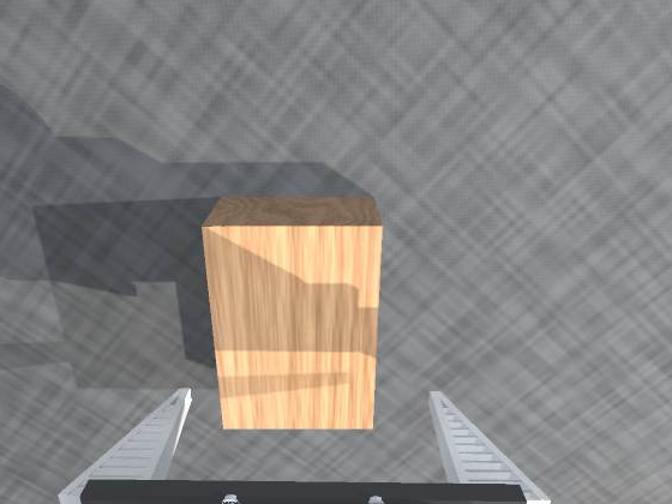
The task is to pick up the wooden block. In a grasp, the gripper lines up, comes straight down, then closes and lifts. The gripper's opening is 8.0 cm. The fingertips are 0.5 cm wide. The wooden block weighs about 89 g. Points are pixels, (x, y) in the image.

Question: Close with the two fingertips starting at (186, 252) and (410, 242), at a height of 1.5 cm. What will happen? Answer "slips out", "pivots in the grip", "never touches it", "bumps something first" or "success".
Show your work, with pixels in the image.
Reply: Way in: clear.
The fingers overlap it by 1.6 cm from their tips.
Width at the pads: 5.6 cm
Once gripped, the pads press on it head-on.
Weight: about 89 g
Center of mass: (297, 314), 2.7 cm horizontally from the middle of where it's gripped
The pads can hold that.
Answer: success
